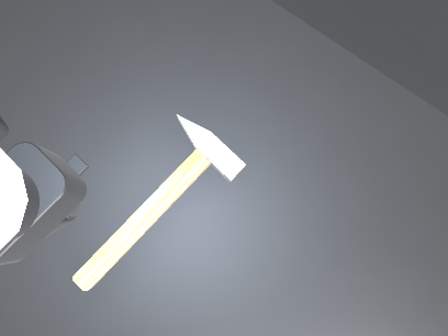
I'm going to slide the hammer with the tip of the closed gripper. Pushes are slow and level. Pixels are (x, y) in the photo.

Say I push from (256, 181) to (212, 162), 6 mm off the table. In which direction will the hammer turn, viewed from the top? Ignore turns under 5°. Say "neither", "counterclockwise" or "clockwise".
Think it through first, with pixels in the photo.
In the photo, it goes mostly left.
The center of mass is at (204, 158).
The push's line passes through the center of mass.
Pushing left, through the center of mass, slides it with almost no turn.
Answer: neither
